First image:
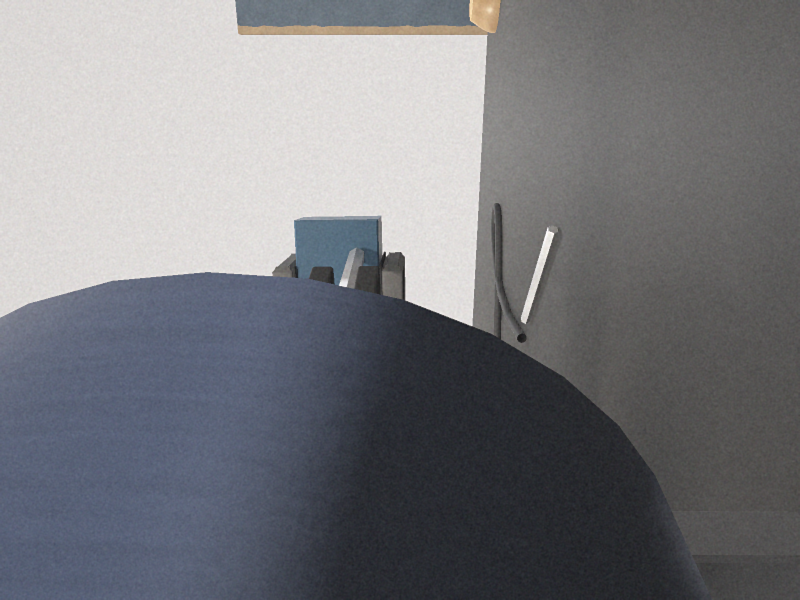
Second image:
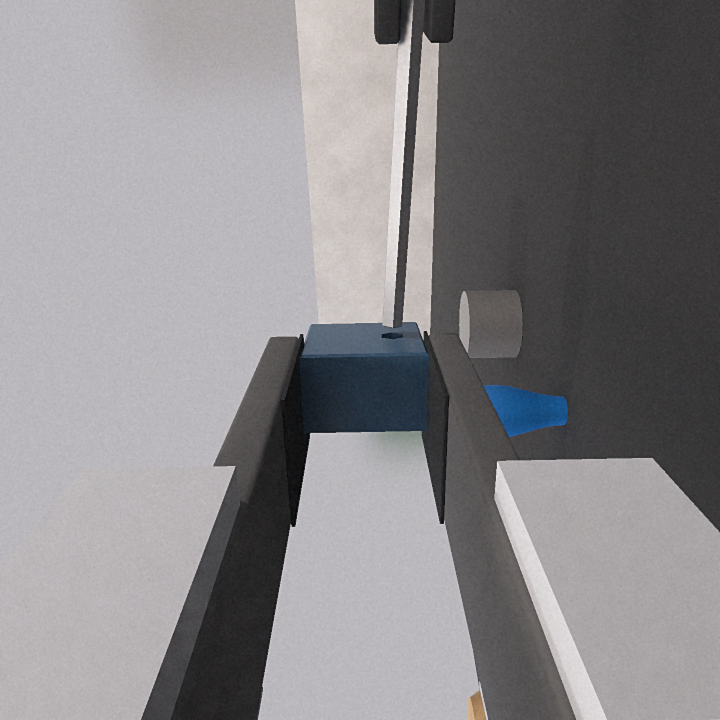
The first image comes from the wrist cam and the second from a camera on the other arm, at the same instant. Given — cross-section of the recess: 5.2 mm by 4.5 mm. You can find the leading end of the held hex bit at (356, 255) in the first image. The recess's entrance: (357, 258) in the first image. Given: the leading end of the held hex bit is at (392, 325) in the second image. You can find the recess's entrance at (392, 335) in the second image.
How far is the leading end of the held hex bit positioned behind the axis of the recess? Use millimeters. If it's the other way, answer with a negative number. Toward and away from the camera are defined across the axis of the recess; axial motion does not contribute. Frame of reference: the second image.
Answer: 1
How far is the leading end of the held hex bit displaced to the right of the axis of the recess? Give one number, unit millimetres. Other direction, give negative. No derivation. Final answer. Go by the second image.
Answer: 0
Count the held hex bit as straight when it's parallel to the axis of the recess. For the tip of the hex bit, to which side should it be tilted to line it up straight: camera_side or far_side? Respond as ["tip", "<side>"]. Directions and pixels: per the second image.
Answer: ["tip", "camera_side"]
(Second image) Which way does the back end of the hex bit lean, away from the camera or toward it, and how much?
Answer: Toward the camera, 3 degrees.
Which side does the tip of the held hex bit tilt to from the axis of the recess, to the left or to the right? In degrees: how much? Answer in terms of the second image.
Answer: 4° left
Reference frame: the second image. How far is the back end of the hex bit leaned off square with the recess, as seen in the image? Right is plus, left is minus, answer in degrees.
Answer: 4°
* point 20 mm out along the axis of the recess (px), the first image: (349, 268)
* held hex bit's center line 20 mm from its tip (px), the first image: (353, 269)
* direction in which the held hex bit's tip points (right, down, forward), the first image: [-0.03, -0.25, 0.97]
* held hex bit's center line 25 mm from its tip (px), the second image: (400, 200)
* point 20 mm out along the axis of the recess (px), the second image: (391, 236)
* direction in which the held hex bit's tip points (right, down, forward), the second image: [-0.04, 0.93, 0.37]
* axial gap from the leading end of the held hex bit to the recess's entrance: 2 mm
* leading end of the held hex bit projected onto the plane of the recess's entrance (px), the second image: (392, 334)
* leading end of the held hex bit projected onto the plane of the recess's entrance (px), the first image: (357, 254)
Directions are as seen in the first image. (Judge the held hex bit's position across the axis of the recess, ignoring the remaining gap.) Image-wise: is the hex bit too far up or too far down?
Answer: Too far up
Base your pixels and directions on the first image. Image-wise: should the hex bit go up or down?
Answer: Down
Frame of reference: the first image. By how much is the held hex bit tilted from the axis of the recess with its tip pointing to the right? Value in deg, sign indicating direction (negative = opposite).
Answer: -4
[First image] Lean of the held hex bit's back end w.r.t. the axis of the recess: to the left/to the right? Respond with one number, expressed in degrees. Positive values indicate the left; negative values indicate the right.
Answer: -4
